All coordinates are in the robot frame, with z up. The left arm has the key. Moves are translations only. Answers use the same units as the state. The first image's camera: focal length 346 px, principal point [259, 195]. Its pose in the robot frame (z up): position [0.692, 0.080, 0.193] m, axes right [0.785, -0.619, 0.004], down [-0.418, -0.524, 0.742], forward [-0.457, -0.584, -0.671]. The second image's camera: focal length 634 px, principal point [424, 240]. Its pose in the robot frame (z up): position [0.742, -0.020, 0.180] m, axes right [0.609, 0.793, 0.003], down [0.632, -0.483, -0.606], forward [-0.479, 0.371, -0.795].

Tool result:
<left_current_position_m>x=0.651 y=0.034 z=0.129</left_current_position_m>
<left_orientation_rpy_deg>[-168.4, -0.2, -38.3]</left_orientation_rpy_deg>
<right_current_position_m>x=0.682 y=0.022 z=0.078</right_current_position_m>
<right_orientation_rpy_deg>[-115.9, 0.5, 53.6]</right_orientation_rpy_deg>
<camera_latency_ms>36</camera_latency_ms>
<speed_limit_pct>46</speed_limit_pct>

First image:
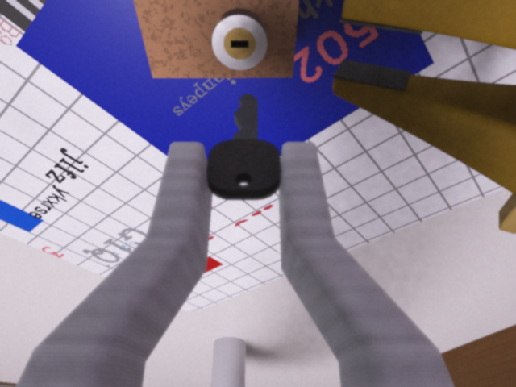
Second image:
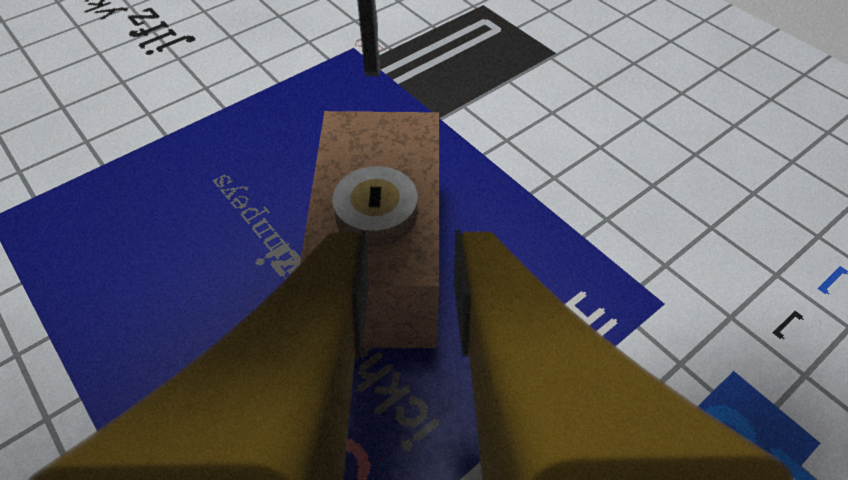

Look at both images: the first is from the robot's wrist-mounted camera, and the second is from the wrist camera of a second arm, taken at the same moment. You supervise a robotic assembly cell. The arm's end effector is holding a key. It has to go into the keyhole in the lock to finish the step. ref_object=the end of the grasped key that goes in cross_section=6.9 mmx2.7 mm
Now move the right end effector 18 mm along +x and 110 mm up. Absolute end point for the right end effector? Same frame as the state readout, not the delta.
x=0.700 y=0.022 z=0.188

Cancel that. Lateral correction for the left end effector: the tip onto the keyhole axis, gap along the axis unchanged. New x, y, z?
x=0.647 y=0.035 z=0.129
